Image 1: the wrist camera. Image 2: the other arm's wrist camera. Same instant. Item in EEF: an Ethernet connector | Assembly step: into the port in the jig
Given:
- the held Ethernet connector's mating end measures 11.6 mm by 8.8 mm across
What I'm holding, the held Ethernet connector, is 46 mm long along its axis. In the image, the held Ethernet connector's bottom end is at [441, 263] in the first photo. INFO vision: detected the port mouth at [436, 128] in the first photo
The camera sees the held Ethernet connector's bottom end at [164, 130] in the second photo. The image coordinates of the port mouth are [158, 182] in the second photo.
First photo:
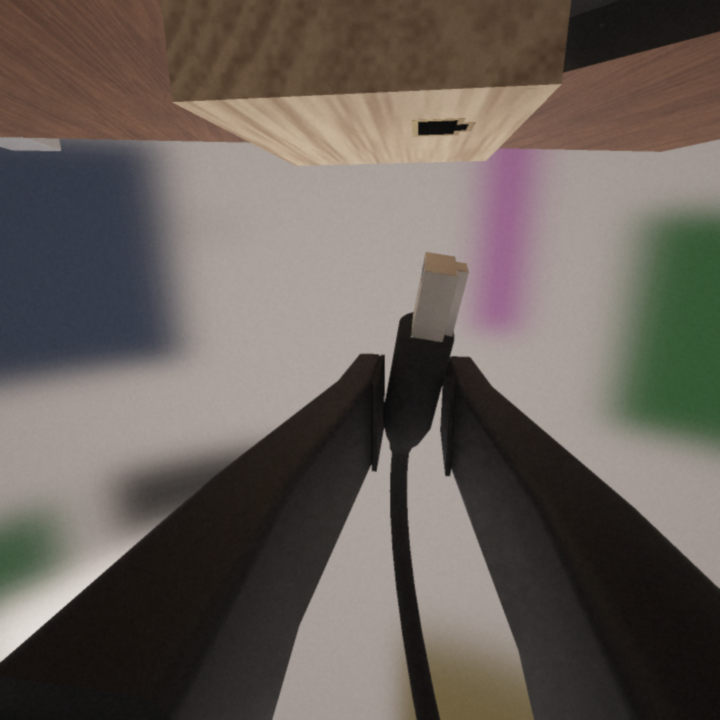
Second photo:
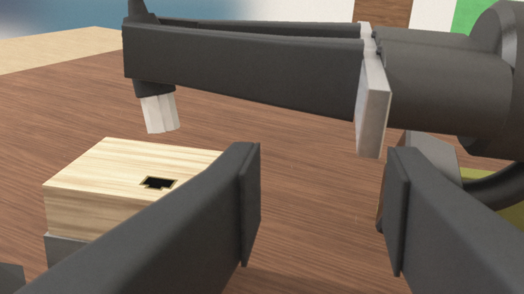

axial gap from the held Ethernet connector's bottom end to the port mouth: 25.3 mm
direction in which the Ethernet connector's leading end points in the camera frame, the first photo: [0.11, -0.83, -0.54]
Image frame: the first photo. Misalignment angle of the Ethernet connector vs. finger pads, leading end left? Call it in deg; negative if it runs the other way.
-8.6
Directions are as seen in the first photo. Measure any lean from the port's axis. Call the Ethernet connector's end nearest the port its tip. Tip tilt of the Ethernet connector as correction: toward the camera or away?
As correction, the tip should be tilted 15.1° away from the camera.
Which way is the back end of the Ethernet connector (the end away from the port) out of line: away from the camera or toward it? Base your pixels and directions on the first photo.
Away from the camera
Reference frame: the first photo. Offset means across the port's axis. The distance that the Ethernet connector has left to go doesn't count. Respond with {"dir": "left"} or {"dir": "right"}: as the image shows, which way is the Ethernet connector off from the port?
{"dir": "right"}
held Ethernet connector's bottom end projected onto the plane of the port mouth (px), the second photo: [165, 185]
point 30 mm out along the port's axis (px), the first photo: [430, 283]
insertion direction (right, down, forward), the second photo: [-0.07, 0.92, 0.40]
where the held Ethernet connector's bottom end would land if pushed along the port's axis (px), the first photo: [447, 123]
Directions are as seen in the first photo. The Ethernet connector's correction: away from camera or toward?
Away from the camera.
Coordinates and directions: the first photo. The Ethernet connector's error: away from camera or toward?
Toward the camera.
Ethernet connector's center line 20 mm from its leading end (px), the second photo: [153, 82]
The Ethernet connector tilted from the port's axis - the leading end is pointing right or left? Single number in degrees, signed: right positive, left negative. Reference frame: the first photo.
9.3
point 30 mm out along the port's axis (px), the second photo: [156, 117]
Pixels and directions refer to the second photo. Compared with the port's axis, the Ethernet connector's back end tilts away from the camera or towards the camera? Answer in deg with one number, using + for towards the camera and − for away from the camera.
-13.9
